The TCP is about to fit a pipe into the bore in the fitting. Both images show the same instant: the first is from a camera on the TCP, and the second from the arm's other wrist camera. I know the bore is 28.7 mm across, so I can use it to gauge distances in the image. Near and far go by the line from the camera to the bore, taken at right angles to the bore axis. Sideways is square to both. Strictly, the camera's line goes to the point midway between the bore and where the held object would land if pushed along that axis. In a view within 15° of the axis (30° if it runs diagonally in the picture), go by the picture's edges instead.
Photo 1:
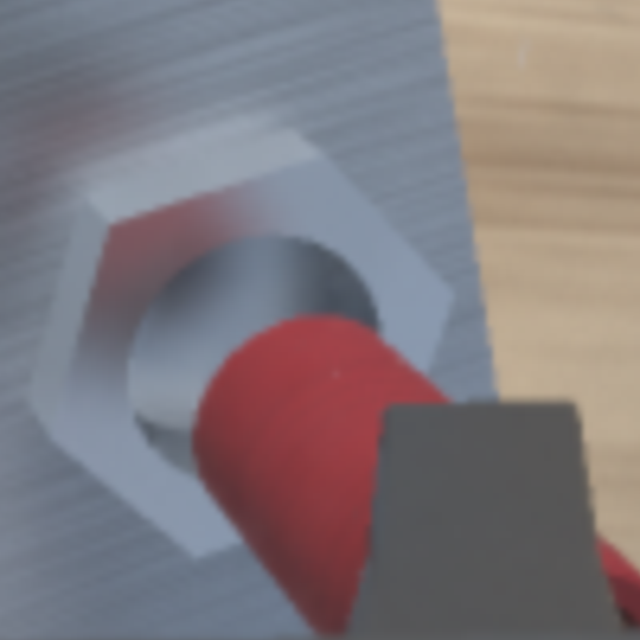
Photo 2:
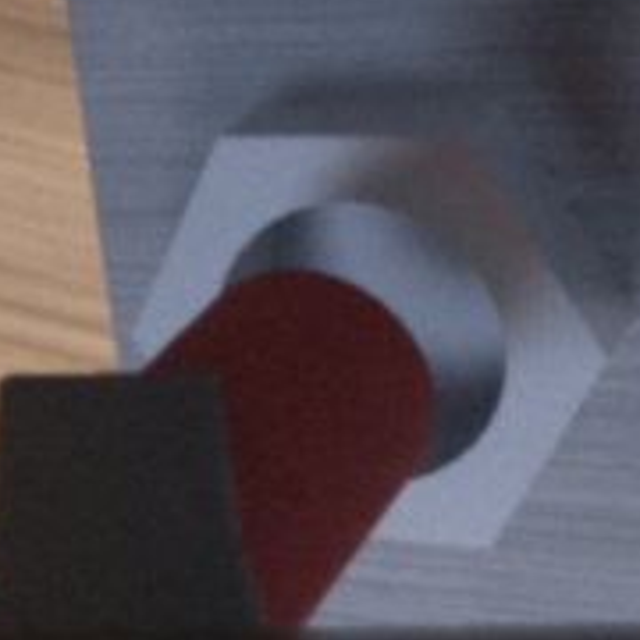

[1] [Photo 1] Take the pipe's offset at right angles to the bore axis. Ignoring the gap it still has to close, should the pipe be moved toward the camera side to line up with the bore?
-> Yes
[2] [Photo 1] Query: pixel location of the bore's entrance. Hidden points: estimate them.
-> (257, 363)
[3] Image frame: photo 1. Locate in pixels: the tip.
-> (303, 425)
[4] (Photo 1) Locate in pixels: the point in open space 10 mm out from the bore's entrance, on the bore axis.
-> (290, 399)
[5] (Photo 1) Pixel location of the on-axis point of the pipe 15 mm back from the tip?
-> (362, 489)
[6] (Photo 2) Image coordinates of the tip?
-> (308, 393)
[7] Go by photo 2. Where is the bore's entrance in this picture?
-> (356, 347)
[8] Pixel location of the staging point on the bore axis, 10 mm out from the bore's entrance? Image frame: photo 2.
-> (320, 391)
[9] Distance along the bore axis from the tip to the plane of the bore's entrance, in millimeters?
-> 13.4 mm
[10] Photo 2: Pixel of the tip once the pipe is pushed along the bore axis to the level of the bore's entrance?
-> (358, 333)
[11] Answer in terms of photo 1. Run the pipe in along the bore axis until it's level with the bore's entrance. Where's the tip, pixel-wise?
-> (257, 375)
